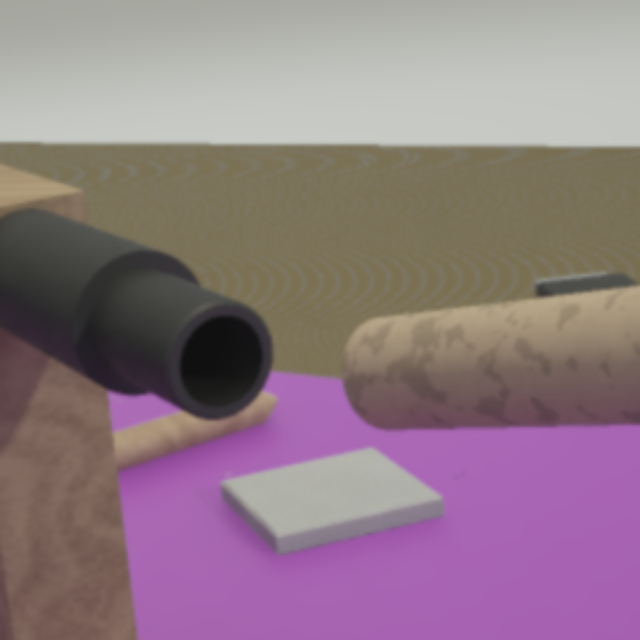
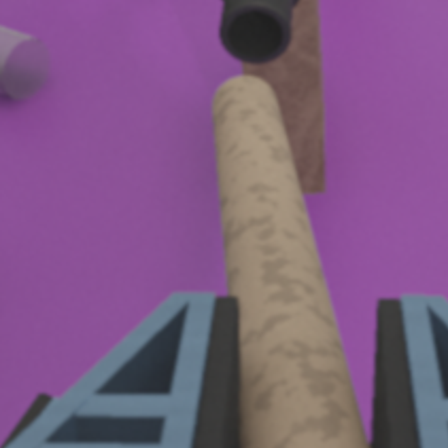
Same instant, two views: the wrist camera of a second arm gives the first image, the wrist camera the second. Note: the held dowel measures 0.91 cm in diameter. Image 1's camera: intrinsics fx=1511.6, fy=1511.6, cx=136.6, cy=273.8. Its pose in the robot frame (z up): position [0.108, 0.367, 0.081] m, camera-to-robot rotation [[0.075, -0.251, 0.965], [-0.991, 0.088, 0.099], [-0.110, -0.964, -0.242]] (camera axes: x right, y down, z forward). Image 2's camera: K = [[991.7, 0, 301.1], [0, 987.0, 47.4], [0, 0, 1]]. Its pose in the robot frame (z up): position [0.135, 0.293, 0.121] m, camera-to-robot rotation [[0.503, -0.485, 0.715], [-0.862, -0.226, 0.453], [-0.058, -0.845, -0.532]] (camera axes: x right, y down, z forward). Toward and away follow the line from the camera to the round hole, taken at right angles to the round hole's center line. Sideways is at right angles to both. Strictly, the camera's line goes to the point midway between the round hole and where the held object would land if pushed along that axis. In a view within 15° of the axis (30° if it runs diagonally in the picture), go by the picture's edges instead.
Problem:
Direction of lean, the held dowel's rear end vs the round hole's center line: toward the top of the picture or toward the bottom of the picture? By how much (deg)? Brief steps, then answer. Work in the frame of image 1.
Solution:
Leading end at (375, 374)
20 mm back along its center line: (559, 361)
If it were straight, that would be at (539, 441)
The difference has a component of 81.9 px toward the top of the picture
At about 14.39 px/mm, that's 81.9 / 14.39 = 5.7 mm
Its rear end leans asin(5.7 / 20) = 17° that way, so its leading end points toward the bottom of the picture
Final answer: Up, 17°
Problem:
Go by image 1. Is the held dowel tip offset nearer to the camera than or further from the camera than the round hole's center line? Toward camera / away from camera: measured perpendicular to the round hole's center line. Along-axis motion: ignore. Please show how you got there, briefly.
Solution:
Image 1: leading end at (375, 374), round hole at (221, 361)
Image 2: leading end at (244, 103), round hole at (255, 35)
Let g be the gap along the axis, d the offset away from image 1's camera, and s the offset downward in image 1
s ≈ -4.4 mm
In image 1 it looks 11.7 mm out along the axis: 0.53 g + 0.85 d + 0.02 s = 11.7
In image 2 it looks -0.7 mm across the axis (right is positive): 0.91 d - 0.41 s = -0.7
Solving: g = 26.7 mm, d = -2.8 mm
Final answer: Nearer
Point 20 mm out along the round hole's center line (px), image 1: (333, 413)
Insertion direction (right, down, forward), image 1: [-0.43, -0.17, 0.89]
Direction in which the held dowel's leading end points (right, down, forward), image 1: [-0.51, 0.10, 0.86]
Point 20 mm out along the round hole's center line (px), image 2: (248, 105)
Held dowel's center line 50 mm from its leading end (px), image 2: (277, 292)
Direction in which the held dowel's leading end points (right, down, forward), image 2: [-0.12, -0.29, 0.95]
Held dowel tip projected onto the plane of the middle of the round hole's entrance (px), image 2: (253, 7)
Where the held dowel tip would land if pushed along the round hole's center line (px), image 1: (217, 310)
